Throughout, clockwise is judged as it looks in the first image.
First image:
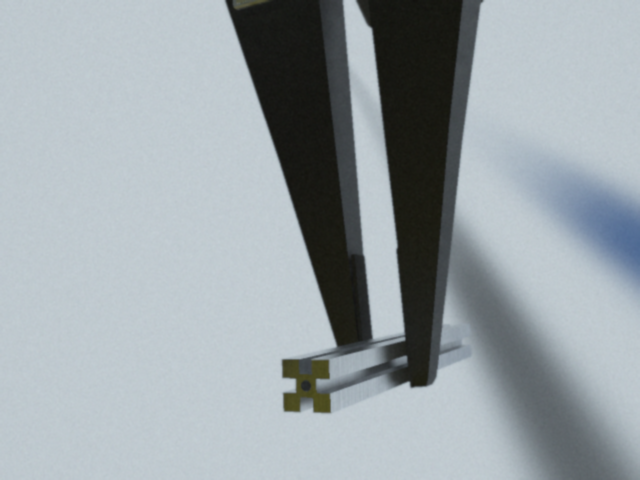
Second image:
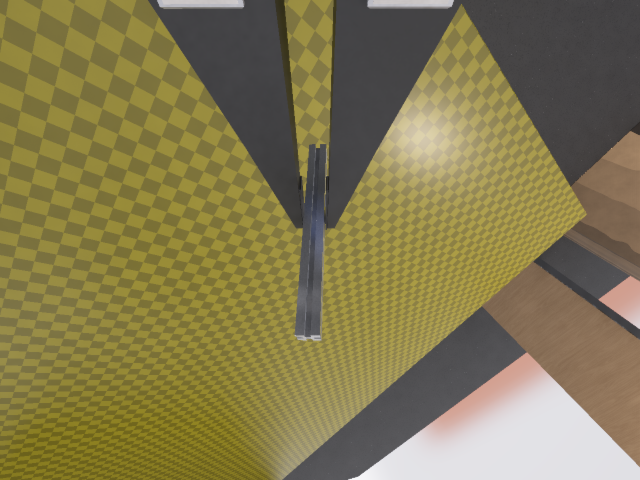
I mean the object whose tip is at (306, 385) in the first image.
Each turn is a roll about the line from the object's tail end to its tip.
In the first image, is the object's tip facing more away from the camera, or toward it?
Toward
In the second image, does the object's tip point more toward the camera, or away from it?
Away
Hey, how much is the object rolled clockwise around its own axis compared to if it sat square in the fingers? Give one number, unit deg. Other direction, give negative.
4
